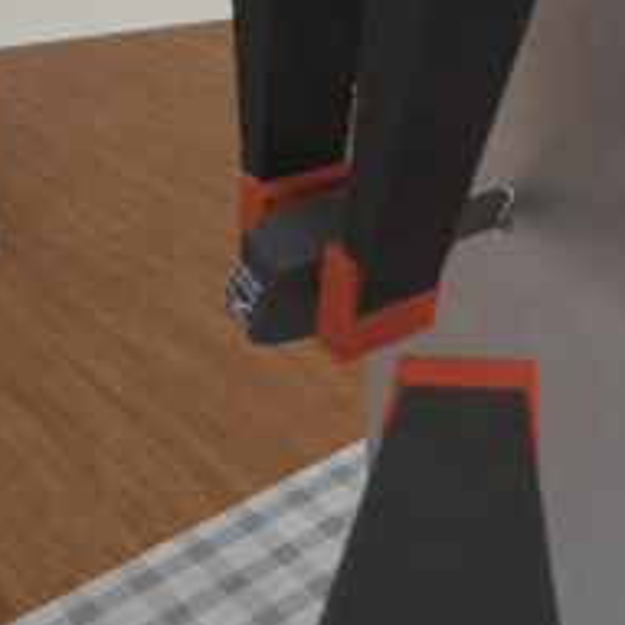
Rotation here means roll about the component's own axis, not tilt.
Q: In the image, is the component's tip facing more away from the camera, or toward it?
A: away
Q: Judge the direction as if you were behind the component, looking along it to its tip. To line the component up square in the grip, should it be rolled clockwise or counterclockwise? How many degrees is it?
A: 15° counterclockwise
